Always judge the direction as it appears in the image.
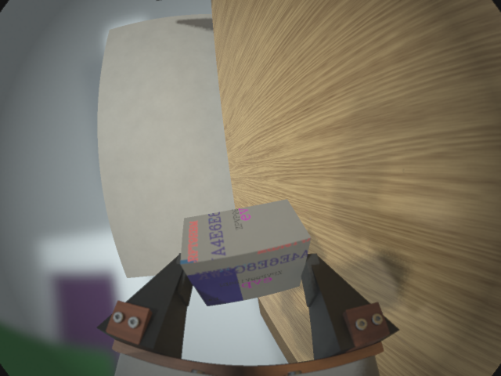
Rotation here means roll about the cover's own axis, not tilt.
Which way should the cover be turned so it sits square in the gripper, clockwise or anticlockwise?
clockwise

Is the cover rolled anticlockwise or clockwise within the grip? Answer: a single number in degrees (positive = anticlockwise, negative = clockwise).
4.4

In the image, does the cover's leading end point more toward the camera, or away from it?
away
